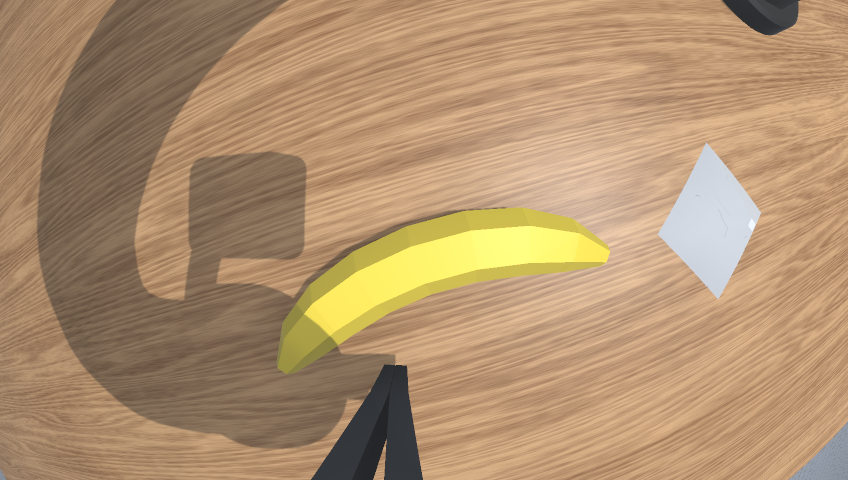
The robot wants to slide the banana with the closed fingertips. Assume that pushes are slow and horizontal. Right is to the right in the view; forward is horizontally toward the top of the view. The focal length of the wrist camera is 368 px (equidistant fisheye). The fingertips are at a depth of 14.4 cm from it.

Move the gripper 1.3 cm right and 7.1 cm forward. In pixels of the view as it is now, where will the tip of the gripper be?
[427, 208]

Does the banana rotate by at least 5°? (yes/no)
yes
